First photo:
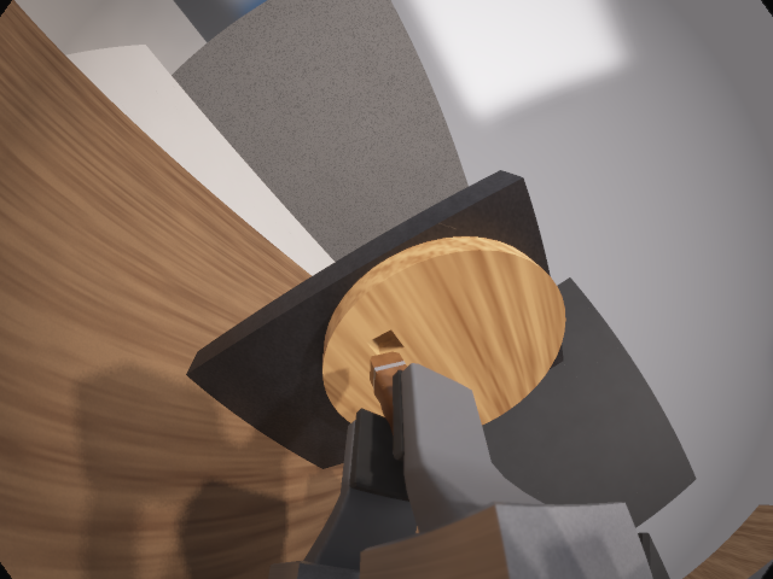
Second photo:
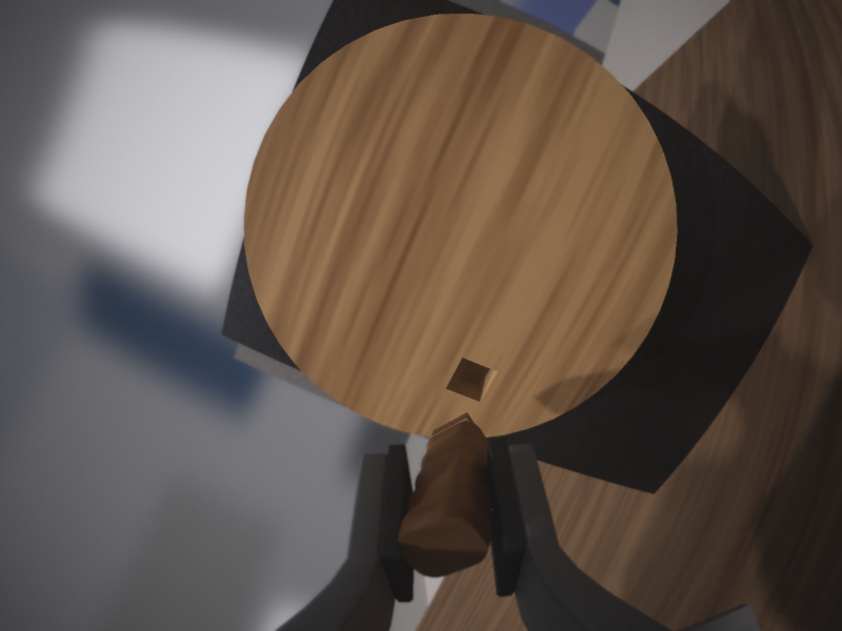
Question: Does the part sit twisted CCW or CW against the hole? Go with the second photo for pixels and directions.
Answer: It sits twisted 32° CW.

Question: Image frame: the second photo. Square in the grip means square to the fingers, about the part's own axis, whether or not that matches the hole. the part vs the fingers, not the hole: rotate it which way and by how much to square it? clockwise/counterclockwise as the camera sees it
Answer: clockwise, 29°

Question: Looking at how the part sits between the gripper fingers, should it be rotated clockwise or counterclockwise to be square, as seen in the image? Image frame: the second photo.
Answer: Clockwise

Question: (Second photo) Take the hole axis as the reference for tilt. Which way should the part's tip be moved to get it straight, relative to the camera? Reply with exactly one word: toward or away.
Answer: toward

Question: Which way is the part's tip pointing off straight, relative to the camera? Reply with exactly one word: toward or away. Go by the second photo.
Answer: away

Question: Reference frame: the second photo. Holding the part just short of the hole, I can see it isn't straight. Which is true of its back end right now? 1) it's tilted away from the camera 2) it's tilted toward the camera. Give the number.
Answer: 2

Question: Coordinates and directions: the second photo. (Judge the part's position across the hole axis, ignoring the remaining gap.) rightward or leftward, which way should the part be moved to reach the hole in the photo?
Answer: rightward

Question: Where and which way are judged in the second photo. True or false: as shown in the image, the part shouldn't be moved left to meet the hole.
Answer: True

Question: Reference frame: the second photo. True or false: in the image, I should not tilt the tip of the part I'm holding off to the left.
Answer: False

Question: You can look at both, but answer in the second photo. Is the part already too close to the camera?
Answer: No
